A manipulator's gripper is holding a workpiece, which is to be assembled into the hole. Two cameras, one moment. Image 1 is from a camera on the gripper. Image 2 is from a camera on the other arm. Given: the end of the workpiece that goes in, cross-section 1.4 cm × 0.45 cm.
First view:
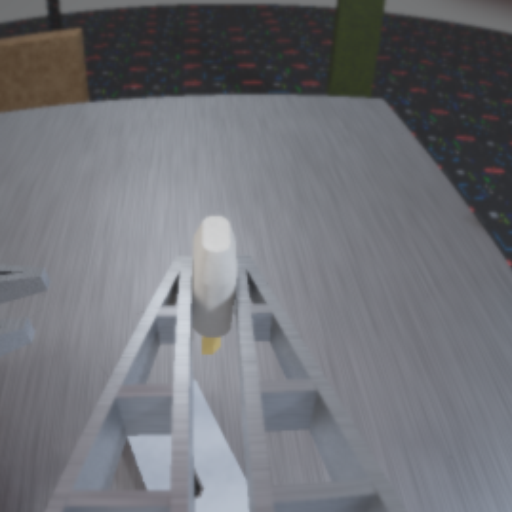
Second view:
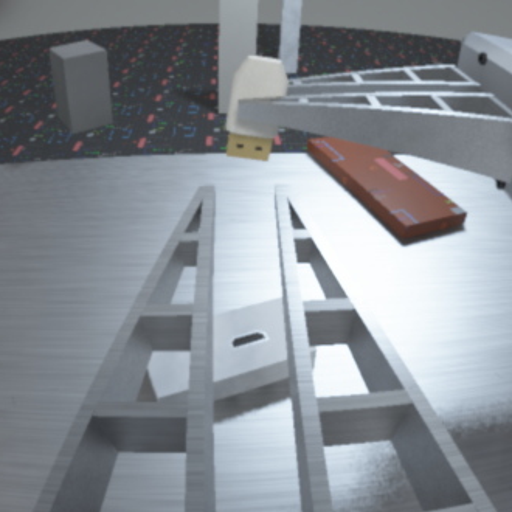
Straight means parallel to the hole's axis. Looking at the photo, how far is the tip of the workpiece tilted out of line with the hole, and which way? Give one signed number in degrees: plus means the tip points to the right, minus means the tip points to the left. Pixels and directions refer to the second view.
-8°
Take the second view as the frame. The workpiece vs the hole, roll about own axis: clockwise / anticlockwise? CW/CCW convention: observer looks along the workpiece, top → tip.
Clockwise
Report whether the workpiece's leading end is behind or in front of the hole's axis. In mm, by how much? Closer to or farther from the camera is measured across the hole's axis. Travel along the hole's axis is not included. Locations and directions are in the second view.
10 mm behind
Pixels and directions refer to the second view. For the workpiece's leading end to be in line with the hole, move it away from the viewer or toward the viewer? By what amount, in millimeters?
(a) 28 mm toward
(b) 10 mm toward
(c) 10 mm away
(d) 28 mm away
b
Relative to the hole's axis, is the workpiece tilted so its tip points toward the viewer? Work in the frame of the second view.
Yes
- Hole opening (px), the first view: x=190, y=479
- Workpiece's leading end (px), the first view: x=210, y=331
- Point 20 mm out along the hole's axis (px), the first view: x=186, y=452
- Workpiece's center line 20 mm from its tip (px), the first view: x=213, y=278
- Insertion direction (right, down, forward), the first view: [-0.06, 0.69, 0.72]
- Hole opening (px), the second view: x=247, y=339
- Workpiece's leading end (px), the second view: x=247, y=156
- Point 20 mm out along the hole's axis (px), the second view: x=247, y=304
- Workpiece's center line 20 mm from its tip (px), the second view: x=257, y=99
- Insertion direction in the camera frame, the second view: [-0.07, 0.80, 0.60]
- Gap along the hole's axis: 77 mm
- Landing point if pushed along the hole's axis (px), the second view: x=245, y=321
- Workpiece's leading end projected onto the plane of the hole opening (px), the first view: x=217, y=477
